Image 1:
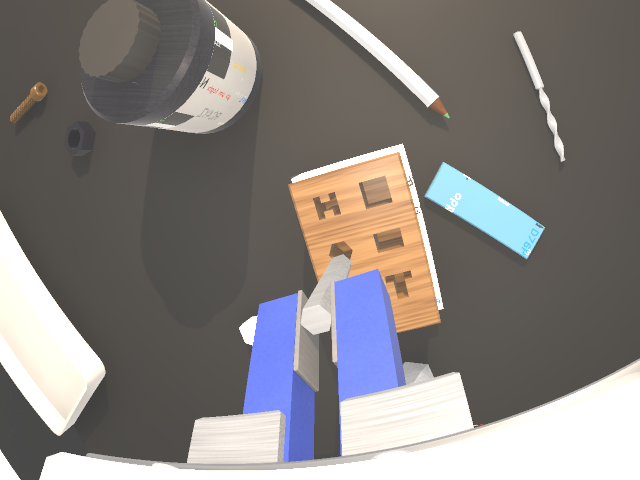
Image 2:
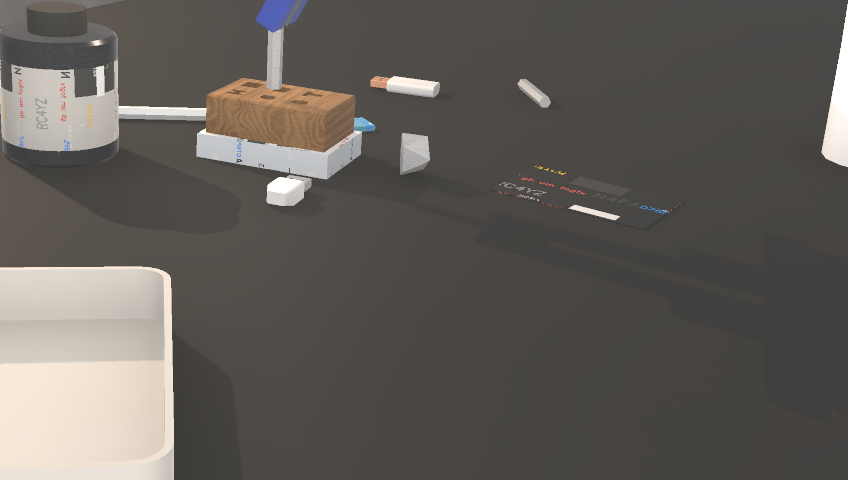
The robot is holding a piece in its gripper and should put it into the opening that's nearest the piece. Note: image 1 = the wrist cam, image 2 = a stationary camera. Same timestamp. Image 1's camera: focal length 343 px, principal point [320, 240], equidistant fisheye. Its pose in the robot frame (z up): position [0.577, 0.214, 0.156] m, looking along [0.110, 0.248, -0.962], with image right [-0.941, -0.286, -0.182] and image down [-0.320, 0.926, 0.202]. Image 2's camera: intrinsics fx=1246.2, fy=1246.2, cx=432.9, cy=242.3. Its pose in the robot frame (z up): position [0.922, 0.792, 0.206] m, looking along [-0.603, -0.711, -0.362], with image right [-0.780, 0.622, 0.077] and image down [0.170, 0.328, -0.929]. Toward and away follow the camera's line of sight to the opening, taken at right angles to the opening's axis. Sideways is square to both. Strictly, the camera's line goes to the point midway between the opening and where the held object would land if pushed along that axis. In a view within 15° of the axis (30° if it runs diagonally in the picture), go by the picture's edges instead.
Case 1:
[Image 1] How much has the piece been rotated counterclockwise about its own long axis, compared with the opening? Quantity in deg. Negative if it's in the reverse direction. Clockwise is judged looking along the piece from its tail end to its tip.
4
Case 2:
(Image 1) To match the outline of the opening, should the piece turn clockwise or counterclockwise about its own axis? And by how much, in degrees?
Clockwise, 4°
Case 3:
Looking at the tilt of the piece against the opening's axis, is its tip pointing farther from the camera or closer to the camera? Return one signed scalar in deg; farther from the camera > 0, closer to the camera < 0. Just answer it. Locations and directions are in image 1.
0
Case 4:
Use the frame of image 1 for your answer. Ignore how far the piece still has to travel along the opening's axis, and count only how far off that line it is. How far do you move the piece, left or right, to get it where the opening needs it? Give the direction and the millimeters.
2 mm left
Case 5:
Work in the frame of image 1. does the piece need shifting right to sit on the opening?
no
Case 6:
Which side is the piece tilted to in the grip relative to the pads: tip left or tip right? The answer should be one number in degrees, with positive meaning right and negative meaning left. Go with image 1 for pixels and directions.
0
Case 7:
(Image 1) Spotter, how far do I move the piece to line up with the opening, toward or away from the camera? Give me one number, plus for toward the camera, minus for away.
+2 mm
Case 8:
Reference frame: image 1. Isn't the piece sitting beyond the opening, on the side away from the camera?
Yes
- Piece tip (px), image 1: [341, 264]
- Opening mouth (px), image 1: [340, 252]
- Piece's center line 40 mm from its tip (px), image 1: [321, 308]
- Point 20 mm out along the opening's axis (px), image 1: [332, 268]
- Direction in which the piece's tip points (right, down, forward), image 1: [0.18, -0.20, 0.96]
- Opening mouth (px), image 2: [268, 97]
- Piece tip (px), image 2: [274, 87]
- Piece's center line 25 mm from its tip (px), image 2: [275, 40]
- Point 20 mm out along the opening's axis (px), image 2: [269, 59]
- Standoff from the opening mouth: 6 mm
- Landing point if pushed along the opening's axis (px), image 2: [273, 98]
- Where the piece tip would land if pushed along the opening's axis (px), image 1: [343, 260]
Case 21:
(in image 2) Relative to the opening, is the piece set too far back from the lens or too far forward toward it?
Too far forward toward the lens, 1 mm.
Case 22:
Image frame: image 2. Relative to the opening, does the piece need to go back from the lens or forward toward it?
Back from the lens, 1 mm.
